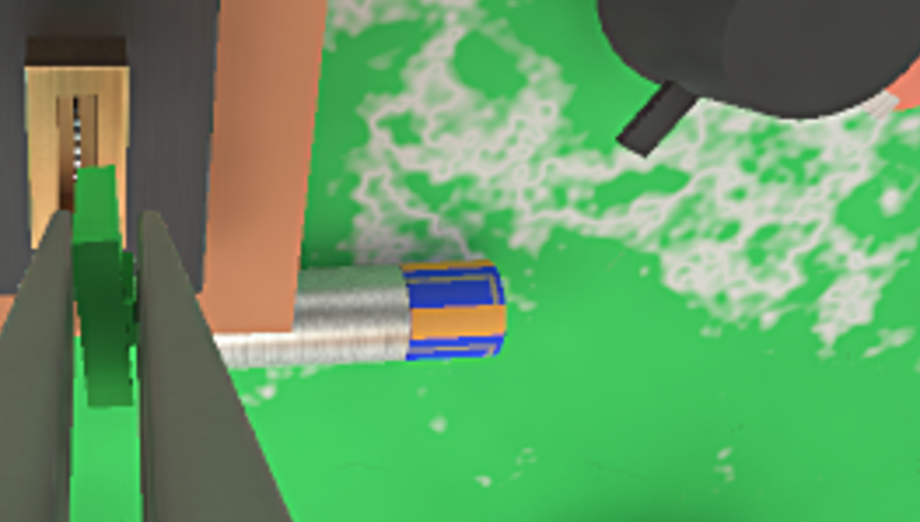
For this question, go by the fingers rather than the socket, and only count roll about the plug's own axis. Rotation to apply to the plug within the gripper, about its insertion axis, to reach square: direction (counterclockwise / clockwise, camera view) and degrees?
clockwise, 5°
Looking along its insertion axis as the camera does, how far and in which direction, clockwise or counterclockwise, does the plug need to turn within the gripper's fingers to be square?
It needs to turn 5° clockwise in the fingers.
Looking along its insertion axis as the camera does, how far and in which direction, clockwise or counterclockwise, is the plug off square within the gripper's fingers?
It's 5° counterclockwise off square in the fingers.
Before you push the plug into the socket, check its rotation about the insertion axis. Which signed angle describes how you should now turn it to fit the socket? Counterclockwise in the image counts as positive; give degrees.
-5°
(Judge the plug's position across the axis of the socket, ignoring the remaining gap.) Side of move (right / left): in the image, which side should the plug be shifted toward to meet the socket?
Left
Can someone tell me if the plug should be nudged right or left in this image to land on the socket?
It should be nudged left.
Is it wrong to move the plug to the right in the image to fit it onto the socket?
Yes
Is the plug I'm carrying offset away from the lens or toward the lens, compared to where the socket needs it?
It's offset away from the lens.
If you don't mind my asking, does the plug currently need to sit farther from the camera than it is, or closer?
closer
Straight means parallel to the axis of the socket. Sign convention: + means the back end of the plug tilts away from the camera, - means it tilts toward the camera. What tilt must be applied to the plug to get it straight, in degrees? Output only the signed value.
+6
